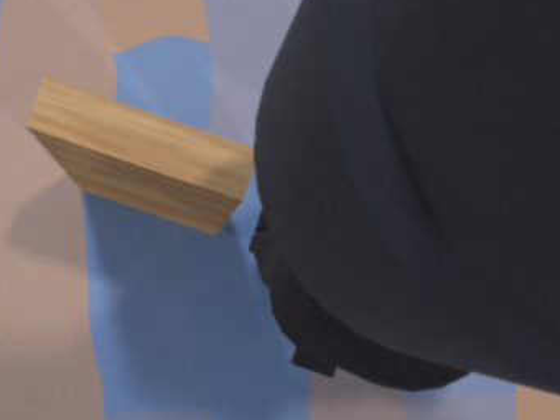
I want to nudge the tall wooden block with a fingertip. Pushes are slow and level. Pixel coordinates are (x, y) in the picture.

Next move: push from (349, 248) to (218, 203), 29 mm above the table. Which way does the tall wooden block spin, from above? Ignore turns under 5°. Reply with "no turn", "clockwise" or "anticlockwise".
no turn

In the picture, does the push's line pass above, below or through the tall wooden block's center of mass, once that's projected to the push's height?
Through it

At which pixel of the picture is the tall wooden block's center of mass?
(149, 174)
